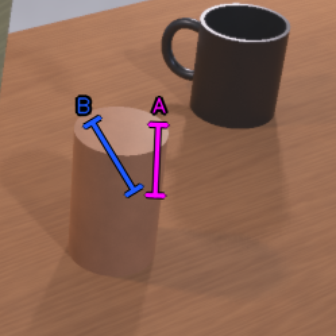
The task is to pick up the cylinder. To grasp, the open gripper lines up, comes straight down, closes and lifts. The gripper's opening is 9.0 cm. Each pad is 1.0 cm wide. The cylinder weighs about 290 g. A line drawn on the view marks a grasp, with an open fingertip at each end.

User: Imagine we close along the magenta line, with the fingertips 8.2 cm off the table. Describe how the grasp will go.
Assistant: It slips out as the fingers close.
